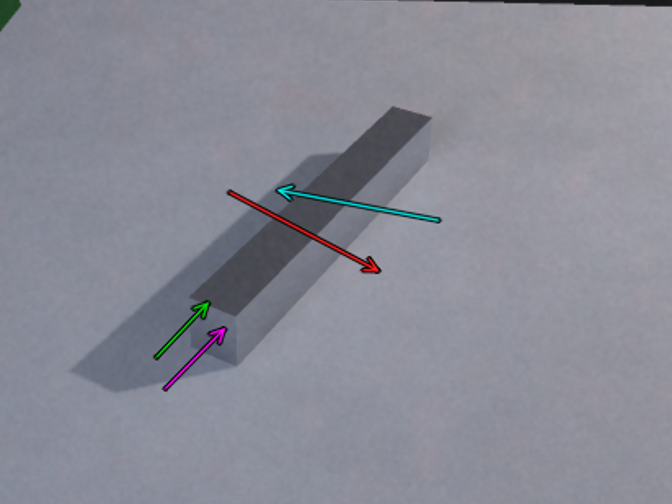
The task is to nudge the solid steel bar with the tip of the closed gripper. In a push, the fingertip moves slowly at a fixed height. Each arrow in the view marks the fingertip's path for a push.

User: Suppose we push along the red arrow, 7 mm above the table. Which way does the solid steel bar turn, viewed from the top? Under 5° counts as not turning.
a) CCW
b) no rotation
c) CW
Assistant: a
